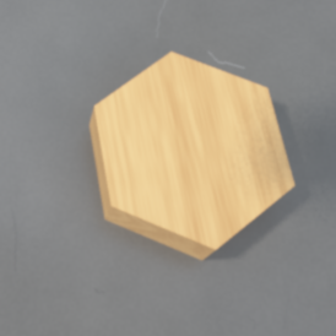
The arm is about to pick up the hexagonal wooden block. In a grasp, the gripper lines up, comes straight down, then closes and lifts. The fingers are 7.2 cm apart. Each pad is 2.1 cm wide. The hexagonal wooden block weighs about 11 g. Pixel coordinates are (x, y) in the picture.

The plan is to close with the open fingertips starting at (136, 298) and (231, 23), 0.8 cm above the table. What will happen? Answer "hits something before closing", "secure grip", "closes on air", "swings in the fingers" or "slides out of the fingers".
secure grip
